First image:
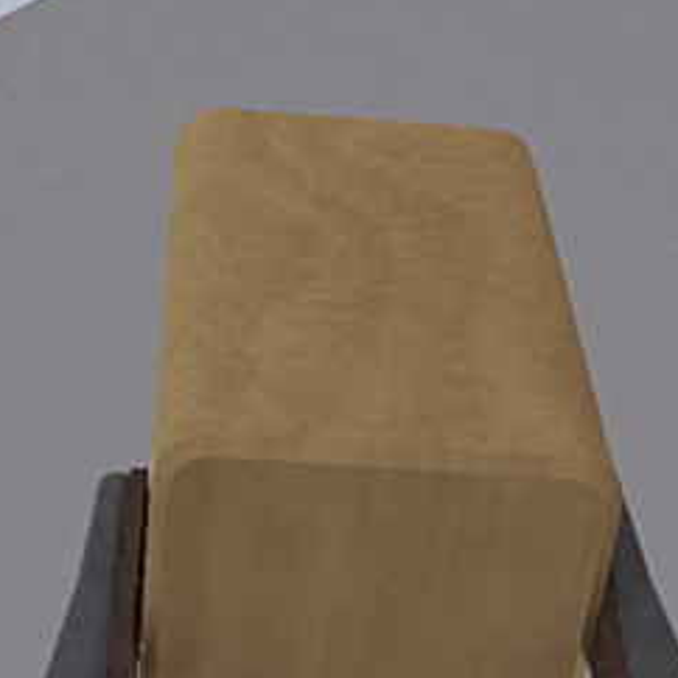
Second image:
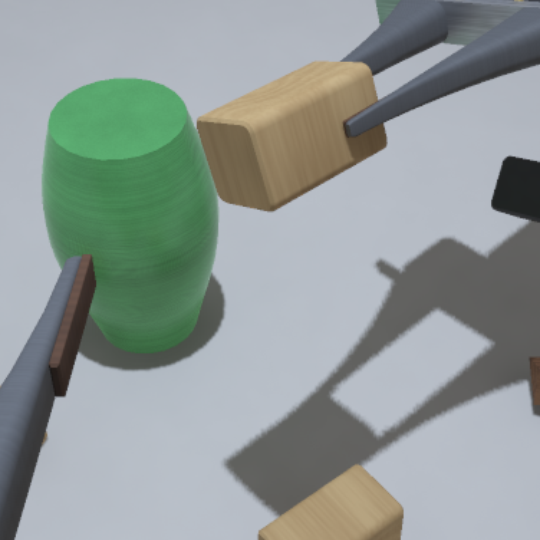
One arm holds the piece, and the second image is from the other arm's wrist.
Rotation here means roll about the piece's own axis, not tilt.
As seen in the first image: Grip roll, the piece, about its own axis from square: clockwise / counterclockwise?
Clockwise
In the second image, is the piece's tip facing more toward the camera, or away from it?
Toward
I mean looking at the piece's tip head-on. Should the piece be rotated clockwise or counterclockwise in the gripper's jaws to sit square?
Clockwise
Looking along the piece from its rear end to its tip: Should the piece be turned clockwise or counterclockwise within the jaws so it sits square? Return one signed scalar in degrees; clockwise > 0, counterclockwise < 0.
-5
